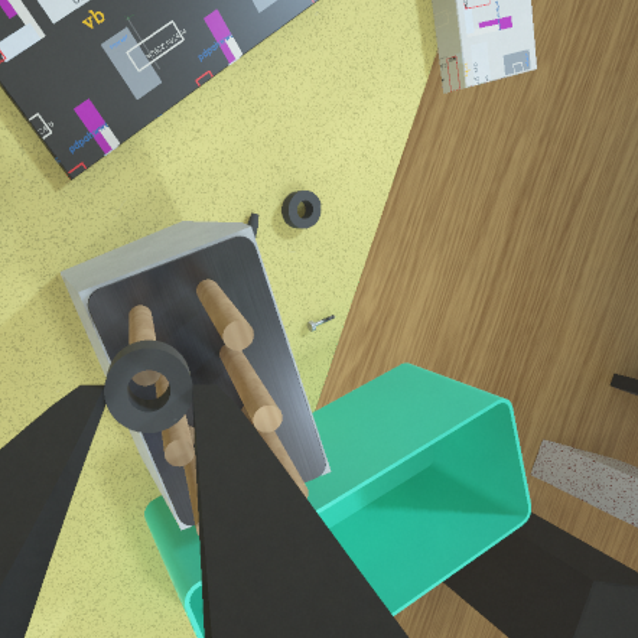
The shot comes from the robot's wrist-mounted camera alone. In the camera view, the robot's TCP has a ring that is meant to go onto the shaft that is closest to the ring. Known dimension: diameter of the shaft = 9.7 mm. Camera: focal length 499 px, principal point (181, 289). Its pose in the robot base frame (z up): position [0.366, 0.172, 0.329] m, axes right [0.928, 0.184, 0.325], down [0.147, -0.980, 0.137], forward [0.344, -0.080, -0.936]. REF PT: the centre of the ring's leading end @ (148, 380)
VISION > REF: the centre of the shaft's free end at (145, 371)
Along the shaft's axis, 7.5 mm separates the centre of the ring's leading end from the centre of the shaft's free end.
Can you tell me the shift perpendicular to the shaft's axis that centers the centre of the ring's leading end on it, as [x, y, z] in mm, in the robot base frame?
[-0.5, -0.4, -0.2]
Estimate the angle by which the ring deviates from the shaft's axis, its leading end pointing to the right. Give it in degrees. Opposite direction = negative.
2
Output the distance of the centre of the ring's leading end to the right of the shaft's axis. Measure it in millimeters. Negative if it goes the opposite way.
0.6
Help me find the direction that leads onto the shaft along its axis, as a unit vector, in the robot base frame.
[0.20, 0.13, -0.97]
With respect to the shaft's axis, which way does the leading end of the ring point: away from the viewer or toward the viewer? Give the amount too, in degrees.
away, 4°
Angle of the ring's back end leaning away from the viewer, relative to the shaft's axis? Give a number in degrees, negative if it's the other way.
-4
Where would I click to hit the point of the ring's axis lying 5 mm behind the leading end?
(148, 386)
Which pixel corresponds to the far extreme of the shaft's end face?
(147, 385)
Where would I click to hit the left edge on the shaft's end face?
(129, 373)
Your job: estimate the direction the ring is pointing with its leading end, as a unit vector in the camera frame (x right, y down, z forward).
[-0.07, -0.16, 0.99]
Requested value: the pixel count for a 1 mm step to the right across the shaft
3.3
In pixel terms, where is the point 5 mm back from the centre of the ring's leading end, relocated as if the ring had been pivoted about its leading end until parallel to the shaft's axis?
(149, 387)
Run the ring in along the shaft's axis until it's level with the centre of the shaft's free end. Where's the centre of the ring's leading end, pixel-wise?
(147, 370)
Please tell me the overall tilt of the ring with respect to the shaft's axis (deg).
5°
